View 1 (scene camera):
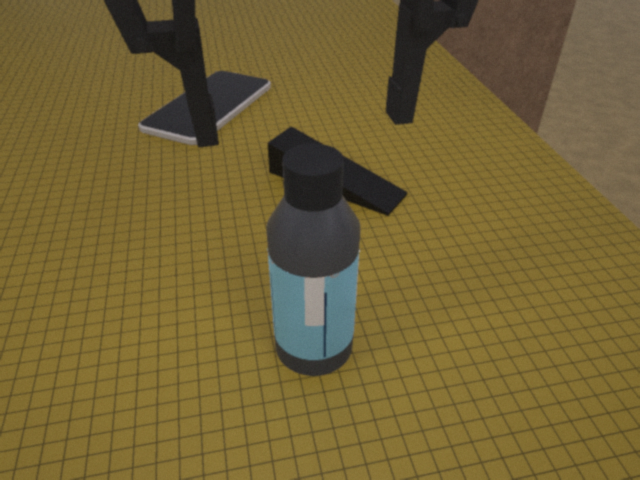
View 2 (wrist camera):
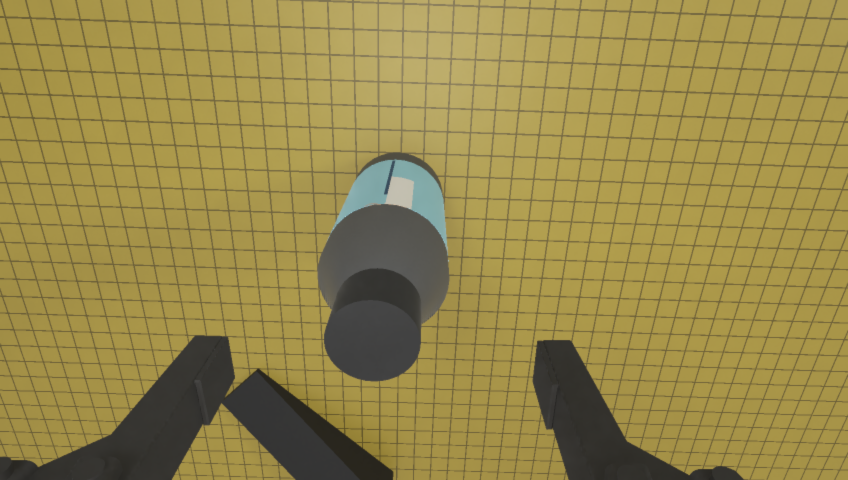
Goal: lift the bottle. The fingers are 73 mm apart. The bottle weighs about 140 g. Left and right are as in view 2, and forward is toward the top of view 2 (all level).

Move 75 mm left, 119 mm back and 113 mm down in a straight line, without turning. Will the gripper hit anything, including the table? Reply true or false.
false
